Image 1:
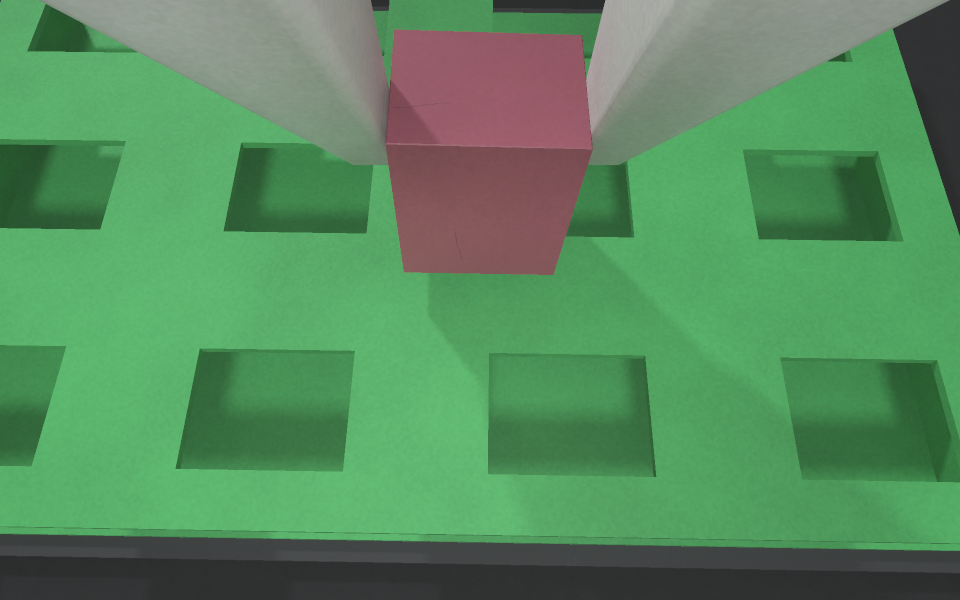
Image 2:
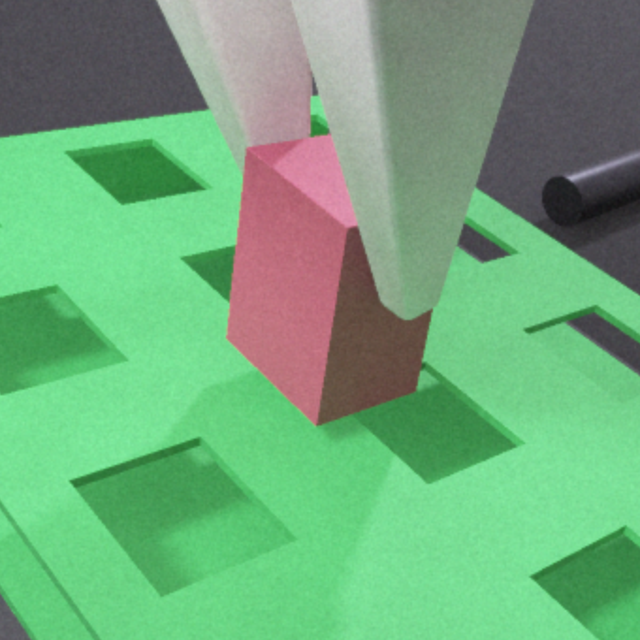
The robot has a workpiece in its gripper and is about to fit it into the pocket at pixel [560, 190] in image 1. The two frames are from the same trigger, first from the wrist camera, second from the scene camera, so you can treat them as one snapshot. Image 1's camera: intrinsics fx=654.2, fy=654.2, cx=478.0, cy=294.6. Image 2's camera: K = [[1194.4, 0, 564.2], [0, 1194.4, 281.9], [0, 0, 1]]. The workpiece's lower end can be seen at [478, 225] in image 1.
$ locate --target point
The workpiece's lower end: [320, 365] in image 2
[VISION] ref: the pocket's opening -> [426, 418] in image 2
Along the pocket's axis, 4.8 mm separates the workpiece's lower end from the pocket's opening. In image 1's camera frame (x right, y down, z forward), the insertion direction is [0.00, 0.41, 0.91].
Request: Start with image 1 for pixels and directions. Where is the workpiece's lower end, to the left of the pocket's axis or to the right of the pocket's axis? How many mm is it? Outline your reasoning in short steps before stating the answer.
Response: Bottom at [478, 225], pocket at [560, 190]
Gap along the axis ≈ 4.8 mm
Pushed straight in, it lands at [478, 237]
Its miss has a component of 75.7 px to the left
Scale that way ≈ 4.95 px/mm
Offset = 75.7 / 4.95 = 15.3 mm
Answer: Left, 15.3 mm
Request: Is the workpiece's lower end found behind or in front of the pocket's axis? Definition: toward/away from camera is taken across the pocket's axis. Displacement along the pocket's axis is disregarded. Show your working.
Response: Image 1: bottom at [478, 225], pocket at [560, 190]
Image 2: bottom at [320, 365], pocket at [426, 418]
Let g be the gap along the axis, d the offset away from image 1's camera, and s the offset to the right in image 1
s ≈ -15.3 mm
In image 1 it looks -9.5 mm out along the axis: 0.56 g + 0.83 d + 0.08 s = -9.5
In image 2 it looks 6.3 mm out along the axis: 0.81 g + 0.36 d - 0.47 s = 6.3
Solving: g = 4.8 mm, d = -13.2 mm
Answer: In front
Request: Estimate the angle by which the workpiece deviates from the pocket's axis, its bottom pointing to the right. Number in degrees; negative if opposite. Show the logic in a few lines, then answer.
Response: Bottom at [478, 225]
30 mm back along its center line: [486, 121]
If it were straight, that would be at [478, 124]
The difference has a component of 7.1 px to the right
At about 6.63 px/mm, that's 7.1 / 6.63 = 1.1 mm
Its top leans asin(1.1 / 30) = 2° that way, so its bottom points to the left
Answer: -2
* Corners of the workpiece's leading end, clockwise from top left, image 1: [408, 179], [548, 182], [553, 275], [403, 272]
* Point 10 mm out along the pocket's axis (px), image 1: [566, 161]
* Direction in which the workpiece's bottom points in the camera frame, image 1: [-0.04, 0.42, 0.90]
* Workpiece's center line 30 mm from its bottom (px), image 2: [343, 216]
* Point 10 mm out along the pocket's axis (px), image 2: [434, 371]
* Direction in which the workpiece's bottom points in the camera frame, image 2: [-0.22, 0.84, 0.49]
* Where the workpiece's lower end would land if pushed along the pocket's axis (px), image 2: [318, 388]
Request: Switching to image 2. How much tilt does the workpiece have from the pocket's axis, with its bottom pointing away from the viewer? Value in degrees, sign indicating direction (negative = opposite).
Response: 1
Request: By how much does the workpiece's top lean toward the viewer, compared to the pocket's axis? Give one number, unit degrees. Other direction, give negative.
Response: 1
